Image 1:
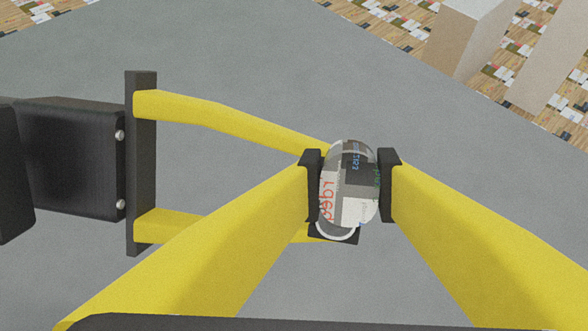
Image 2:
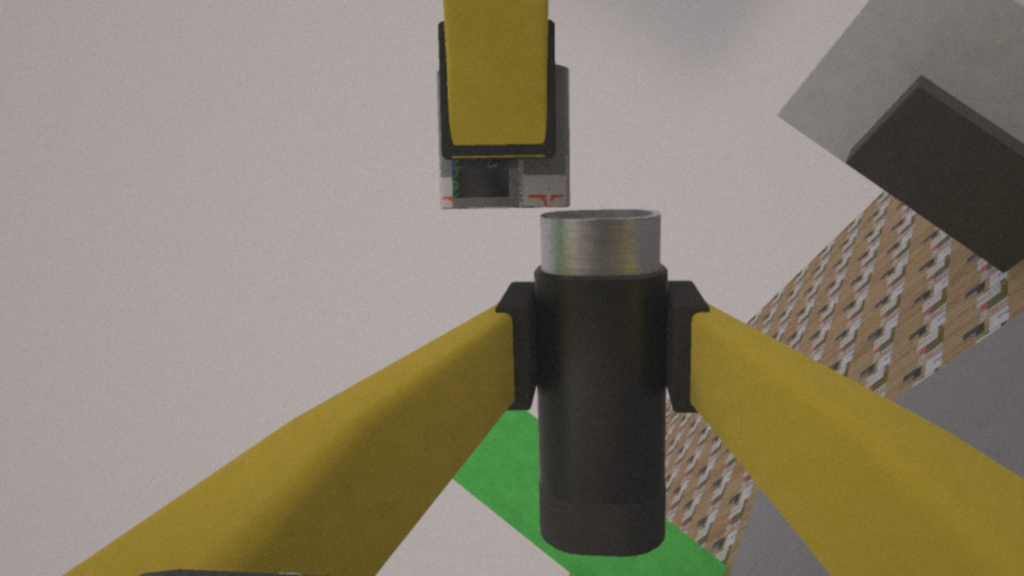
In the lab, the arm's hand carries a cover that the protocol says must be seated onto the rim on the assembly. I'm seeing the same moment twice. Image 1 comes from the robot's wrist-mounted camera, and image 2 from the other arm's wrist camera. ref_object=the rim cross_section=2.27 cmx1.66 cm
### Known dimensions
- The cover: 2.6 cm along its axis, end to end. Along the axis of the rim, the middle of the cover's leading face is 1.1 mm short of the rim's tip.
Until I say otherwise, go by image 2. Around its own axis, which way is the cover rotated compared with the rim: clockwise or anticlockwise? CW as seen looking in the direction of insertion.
anticlockwise
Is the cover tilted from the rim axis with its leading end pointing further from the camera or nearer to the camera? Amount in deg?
nearer, 6°
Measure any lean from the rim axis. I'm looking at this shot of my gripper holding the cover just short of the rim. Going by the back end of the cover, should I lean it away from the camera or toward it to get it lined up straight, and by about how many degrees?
Toward the camera, 6°
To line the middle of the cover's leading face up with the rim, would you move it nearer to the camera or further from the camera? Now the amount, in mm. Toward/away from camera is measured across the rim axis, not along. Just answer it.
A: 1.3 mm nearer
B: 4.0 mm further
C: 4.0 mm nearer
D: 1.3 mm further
C
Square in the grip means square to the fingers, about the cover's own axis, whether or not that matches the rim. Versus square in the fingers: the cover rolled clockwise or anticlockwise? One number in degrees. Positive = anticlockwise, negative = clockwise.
-5
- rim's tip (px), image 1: (336, 213)
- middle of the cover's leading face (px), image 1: (349, 171)
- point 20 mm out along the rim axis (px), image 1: (329, 232)
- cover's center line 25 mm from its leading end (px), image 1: (349, 189)
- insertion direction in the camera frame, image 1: [0.23, -0.22, 0.95]
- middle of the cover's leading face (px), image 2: (505, 208)
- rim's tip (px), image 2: (599, 213)
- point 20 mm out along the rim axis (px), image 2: (599, 105)
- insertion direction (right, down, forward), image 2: [0.03, 0.98, 0.21]
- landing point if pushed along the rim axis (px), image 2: (505, 214)
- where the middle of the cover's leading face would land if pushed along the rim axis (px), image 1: (349, 170)
